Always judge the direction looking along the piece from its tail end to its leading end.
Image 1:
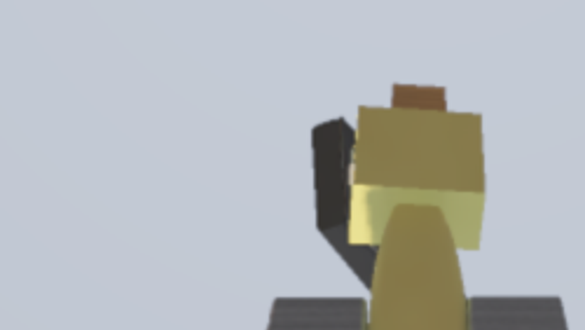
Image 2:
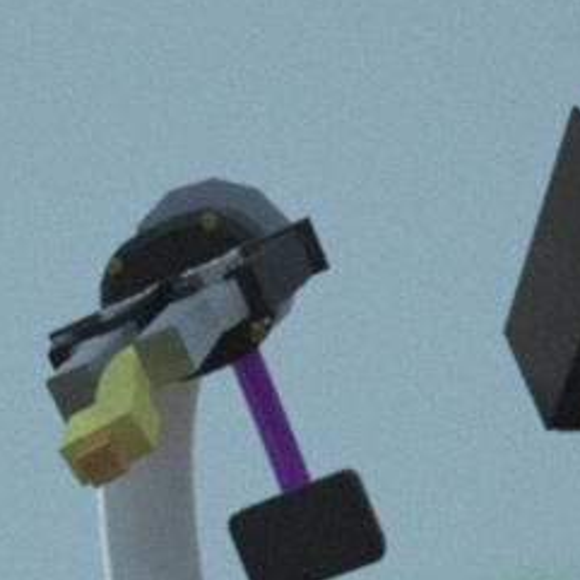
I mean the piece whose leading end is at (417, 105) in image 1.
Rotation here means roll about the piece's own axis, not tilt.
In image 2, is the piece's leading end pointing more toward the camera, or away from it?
Toward
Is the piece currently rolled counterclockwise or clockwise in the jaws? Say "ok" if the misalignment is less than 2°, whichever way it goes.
Clockwise
